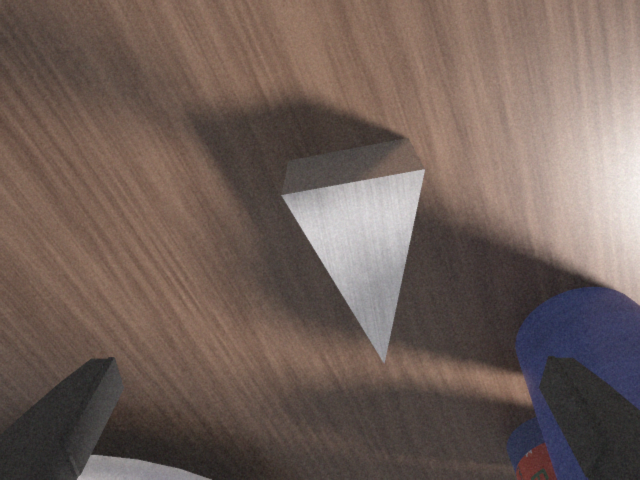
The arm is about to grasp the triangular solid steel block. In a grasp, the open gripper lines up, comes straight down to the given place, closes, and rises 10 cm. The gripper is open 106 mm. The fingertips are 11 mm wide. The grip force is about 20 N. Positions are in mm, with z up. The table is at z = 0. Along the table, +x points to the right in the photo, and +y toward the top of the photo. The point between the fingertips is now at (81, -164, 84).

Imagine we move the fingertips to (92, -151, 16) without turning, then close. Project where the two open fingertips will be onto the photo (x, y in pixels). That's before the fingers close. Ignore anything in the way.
(213, 211) and (505, 209)

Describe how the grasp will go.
It's held firmly, and lifts cleanly.
